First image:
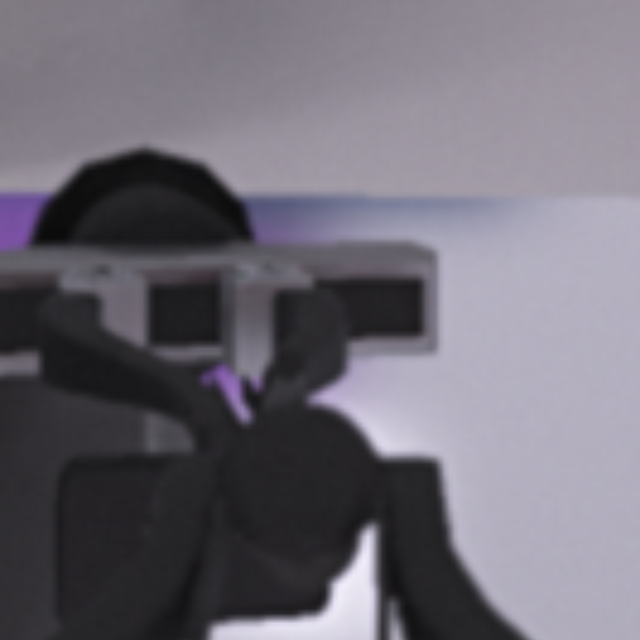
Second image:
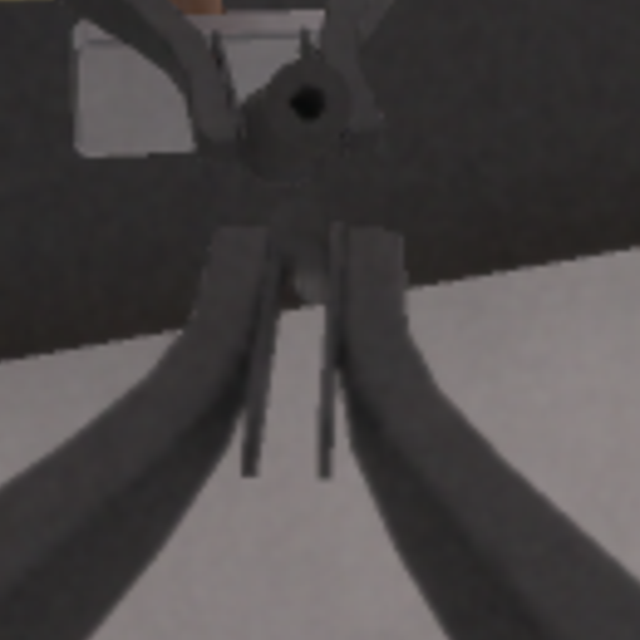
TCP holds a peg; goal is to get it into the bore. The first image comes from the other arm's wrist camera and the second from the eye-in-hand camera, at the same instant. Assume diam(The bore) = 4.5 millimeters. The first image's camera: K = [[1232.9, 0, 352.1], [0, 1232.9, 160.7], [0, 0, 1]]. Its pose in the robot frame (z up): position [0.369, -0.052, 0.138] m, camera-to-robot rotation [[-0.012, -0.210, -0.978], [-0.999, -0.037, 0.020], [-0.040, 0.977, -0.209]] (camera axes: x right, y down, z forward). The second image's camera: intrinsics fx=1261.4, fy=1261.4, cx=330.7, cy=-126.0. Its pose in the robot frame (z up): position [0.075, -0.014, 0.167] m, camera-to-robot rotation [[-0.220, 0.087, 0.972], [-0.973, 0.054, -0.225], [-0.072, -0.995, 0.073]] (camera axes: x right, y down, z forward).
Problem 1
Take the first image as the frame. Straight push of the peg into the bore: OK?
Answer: Not yet. Tilt the peg's back end 12° right, pivoting on its tip. Move the peg 23 mm towards the camera. Then slide it straight in.
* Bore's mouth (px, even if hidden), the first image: (308, 533)
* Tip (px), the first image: (288, 365)
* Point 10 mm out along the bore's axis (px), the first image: (311, 553)
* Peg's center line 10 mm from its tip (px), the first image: (276, 392)
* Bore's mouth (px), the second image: (308, 103)
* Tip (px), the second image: (316, 284)
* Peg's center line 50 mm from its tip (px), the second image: (297, 228)
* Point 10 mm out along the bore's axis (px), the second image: (323, 85)
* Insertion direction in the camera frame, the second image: [-0.19, 0.37, 0.91]
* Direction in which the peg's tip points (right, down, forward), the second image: [0.02, 0.38, 0.92]
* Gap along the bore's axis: 12 mm
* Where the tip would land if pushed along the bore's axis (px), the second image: (298, 291)
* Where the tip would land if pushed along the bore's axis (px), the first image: (284, 330)
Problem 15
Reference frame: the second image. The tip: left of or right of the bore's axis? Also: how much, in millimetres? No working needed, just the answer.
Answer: Left, 1 mm
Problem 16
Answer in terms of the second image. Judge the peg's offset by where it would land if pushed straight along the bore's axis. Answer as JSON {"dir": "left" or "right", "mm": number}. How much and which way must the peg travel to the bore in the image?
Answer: {"dir": "right", "mm": 1}
